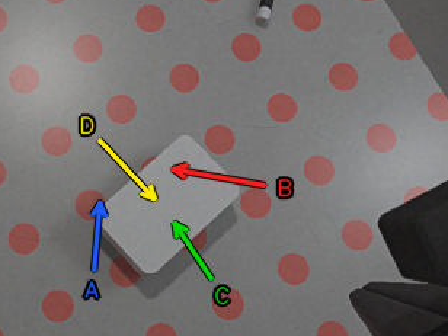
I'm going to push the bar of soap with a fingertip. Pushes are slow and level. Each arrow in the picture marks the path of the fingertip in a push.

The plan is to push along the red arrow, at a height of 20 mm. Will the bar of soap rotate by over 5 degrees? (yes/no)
yes
